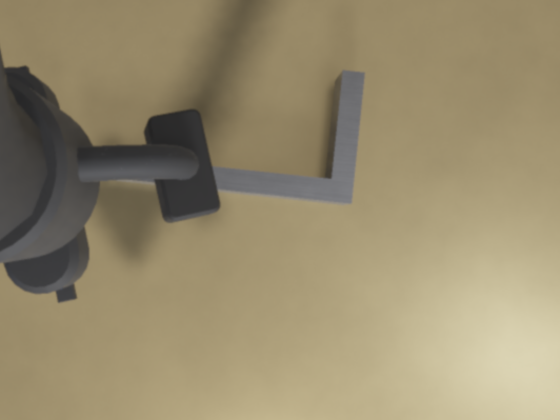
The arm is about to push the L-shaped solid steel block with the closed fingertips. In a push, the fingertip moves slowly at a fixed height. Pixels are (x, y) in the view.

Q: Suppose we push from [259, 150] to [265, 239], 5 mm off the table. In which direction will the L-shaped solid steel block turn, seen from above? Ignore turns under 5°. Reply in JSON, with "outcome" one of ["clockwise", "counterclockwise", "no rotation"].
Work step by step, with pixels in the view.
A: In the view, it goes mostly down.
The center of mass is at [260, 164].
The push's line passes through the center of mass.
Pushing down, through the center of mass, slides it with almost no turn.
Answer: {"outcome": "no rotation"}
